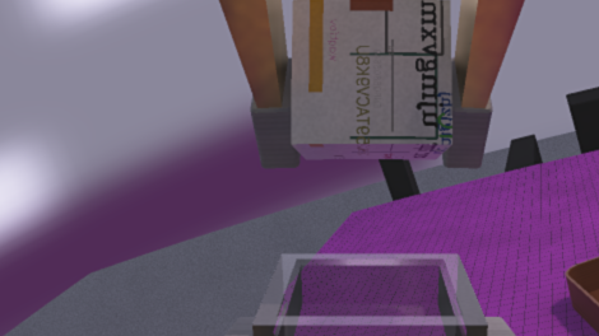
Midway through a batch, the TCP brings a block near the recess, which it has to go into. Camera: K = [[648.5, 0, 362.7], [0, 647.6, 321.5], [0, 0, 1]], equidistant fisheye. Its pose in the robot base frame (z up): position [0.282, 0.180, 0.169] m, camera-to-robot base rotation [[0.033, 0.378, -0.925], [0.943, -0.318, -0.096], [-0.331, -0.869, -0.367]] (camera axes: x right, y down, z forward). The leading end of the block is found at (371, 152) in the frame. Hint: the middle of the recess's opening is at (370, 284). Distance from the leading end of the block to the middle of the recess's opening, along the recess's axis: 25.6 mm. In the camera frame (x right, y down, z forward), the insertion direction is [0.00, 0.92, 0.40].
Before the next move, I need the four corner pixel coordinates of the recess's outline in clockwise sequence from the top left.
(300, 260), (439, 260), (456, 314), (283, 313)
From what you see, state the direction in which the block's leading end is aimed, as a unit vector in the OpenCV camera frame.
[0.00, 0.99, 0.15]
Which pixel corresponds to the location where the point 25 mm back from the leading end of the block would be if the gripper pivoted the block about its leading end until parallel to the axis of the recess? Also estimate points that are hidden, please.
(371, 30)
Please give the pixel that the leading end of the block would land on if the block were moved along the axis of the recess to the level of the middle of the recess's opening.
(371, 269)
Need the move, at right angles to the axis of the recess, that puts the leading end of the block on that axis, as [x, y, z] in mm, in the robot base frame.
[9.0, -0.7, 0.0]
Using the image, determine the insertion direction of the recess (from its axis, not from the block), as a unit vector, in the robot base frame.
[-0.02, -0.33, -0.94]
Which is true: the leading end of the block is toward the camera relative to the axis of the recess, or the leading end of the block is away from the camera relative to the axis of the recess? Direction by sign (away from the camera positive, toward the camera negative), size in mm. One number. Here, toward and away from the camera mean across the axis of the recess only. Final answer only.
9.0
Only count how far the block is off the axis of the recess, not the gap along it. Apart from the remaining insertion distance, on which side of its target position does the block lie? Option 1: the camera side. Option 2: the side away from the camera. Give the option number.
2
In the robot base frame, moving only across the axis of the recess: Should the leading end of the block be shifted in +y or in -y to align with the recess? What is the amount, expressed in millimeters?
-y, 0.7 mm
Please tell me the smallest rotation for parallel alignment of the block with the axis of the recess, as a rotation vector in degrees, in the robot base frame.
[1, 14, -5]
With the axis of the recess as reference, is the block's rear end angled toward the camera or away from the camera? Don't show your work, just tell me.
away
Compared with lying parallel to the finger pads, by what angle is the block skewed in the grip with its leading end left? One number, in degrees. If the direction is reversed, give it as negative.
0
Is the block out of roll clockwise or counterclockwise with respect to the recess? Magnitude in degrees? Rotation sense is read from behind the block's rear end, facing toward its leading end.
0°
